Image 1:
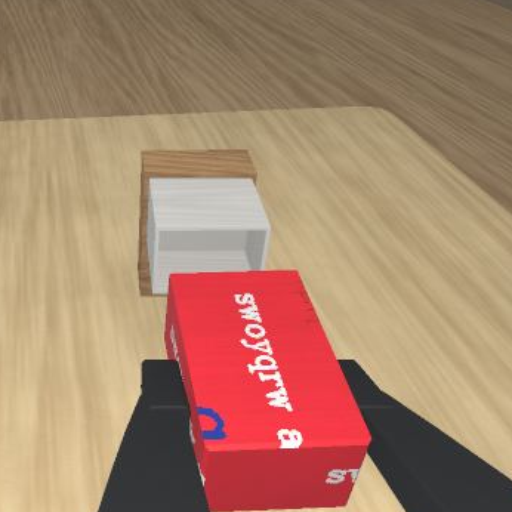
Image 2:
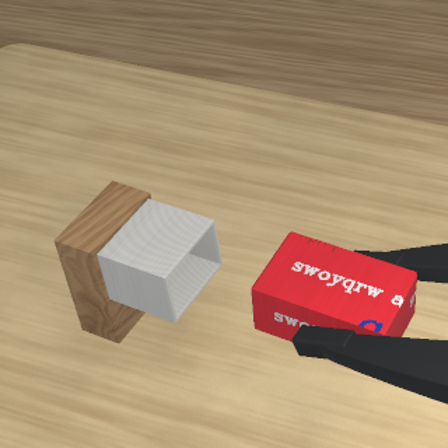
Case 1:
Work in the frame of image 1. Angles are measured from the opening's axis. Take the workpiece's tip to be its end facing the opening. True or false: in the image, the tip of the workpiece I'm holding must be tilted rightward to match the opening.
True

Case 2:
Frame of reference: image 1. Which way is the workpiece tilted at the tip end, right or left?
Left

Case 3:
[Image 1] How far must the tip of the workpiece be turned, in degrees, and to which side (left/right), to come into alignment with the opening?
2 degrees, right

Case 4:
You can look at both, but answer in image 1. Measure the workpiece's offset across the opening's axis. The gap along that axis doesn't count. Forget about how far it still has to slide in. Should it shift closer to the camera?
No

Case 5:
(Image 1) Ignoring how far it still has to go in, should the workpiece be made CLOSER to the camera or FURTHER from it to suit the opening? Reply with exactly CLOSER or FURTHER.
FURTHER

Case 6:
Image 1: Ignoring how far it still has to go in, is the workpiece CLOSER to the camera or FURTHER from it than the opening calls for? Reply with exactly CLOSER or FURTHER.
CLOSER

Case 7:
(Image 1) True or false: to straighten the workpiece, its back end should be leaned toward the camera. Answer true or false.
true
